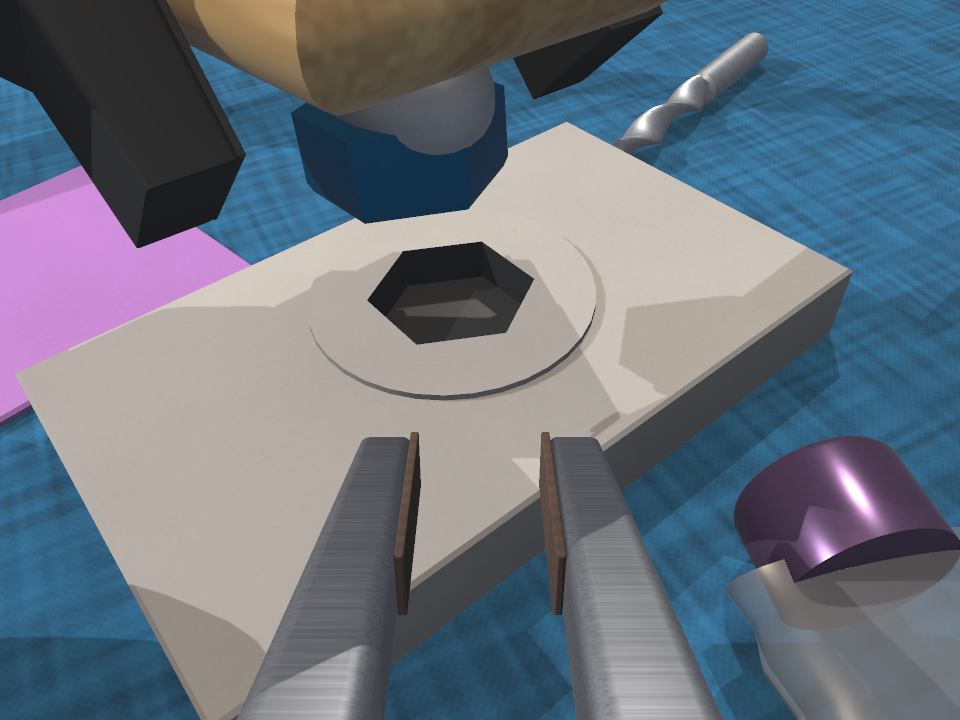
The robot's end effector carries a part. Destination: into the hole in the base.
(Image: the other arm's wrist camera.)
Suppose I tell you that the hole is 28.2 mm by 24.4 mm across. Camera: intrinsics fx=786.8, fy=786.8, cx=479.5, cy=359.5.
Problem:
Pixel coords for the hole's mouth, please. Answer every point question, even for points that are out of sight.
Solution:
(451, 289)
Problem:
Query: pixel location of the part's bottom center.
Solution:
(409, 178)
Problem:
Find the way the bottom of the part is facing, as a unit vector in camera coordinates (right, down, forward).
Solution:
[0.08, 0.78, 0.62]
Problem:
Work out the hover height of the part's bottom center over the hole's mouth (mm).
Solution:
26.2
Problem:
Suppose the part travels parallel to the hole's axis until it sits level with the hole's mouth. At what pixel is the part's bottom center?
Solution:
(425, 321)
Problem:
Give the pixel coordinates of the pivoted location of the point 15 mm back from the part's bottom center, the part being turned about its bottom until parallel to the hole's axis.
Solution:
(397, 72)
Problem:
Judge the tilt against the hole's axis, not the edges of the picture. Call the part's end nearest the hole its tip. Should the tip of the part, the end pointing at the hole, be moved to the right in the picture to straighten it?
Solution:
No
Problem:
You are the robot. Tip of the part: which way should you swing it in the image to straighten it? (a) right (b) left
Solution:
b
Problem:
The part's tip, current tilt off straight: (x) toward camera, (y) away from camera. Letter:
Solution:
x
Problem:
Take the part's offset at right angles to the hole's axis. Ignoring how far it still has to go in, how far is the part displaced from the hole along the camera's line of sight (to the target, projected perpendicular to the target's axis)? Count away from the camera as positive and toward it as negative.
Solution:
-7.5 mm
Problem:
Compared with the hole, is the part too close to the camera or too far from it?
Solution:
Too close
